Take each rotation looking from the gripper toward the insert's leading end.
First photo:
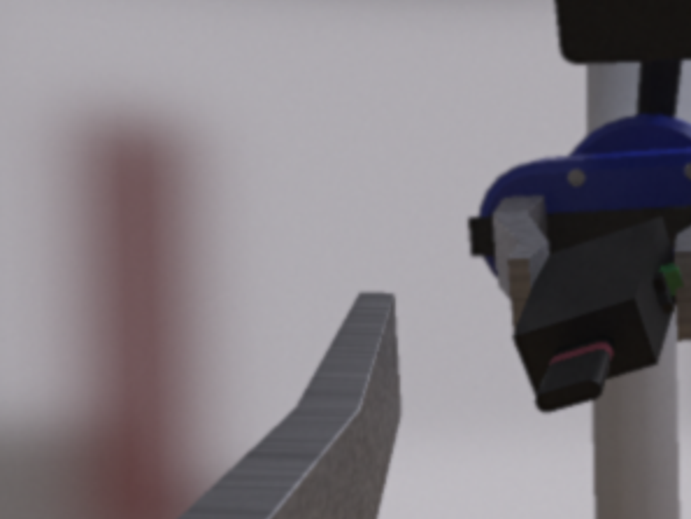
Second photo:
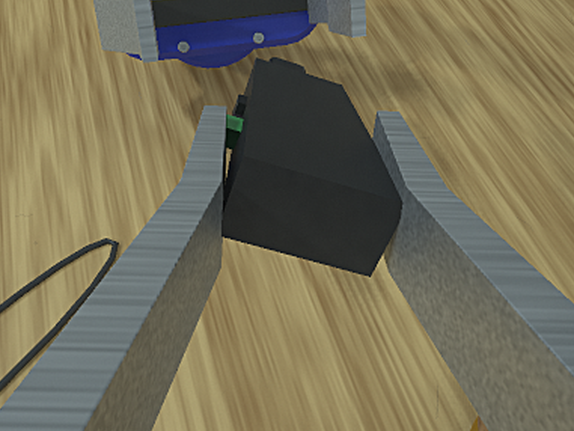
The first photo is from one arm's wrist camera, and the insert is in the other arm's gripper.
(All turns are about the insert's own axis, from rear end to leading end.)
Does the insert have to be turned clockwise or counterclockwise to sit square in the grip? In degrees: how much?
Counterclockwise, 16 degrees
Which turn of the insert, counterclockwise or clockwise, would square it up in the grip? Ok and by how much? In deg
Counterclockwise, 16 degrees
